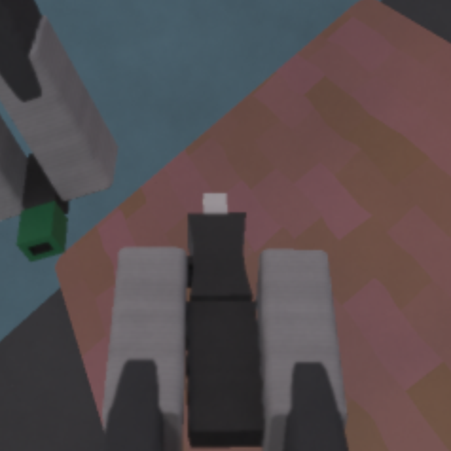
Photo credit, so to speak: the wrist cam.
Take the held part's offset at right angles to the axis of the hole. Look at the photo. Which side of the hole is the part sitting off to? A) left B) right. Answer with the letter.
B

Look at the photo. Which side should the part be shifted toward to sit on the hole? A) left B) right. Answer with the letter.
A

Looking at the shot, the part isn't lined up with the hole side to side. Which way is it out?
Right

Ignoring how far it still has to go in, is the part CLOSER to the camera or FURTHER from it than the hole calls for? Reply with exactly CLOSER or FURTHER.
CLOSER

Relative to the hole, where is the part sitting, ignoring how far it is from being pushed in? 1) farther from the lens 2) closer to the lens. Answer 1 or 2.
2

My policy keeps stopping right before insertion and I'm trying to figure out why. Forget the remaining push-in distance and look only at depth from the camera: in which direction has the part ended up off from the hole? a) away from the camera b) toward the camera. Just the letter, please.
b
